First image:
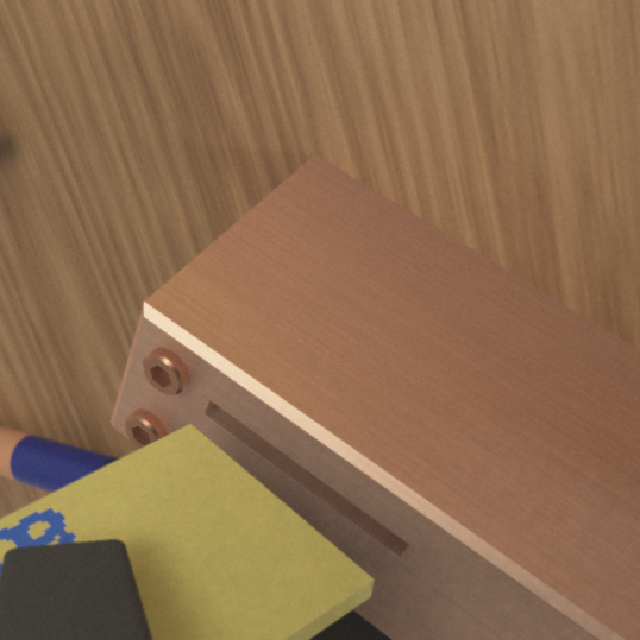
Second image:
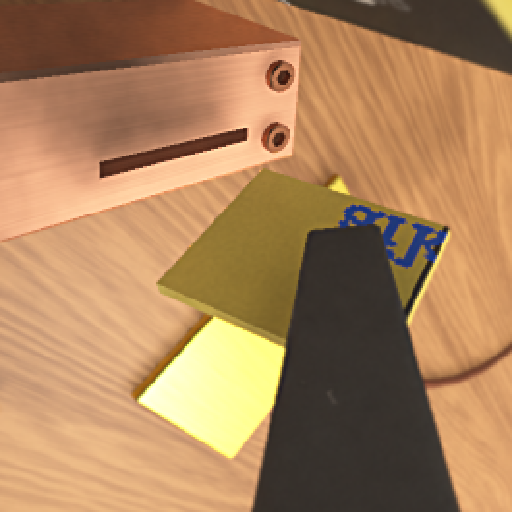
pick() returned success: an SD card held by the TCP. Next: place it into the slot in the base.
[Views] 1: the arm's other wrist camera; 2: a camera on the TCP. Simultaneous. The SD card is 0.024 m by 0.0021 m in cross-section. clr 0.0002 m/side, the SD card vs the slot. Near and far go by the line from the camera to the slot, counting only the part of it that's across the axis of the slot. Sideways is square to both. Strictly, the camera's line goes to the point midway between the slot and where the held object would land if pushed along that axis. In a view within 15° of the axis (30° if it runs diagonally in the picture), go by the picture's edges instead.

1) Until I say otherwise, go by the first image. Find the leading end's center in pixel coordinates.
(274, 501)
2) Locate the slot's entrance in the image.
(302, 476)
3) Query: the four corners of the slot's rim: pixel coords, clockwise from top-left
(209, 400), (410, 544), (400, 556), (204, 413)
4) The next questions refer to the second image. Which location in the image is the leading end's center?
(215, 223)
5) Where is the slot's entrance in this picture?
(181, 150)
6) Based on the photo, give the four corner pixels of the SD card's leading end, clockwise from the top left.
(261, 167), (263, 177), (159, 292), (155, 282)
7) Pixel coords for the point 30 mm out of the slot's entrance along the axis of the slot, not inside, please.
(310, 238)
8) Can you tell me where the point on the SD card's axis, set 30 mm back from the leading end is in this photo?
(404, 294)
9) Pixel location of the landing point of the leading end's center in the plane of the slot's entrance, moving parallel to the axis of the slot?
(179, 195)
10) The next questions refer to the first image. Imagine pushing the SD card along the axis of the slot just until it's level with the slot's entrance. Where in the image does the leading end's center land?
(328, 434)
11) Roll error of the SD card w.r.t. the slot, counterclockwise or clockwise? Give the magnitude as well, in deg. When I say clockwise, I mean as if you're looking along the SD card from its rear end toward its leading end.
Counterclockwise, 18.7 degrees
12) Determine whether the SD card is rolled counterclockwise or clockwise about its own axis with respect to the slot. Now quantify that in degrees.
Counterclockwise, 18.7 degrees
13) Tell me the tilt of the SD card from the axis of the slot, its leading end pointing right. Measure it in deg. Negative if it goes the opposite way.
17.6
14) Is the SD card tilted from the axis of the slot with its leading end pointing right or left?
Right
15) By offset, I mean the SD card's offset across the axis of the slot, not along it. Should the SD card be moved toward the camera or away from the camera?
away from the camera
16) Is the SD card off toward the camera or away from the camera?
toward the camera
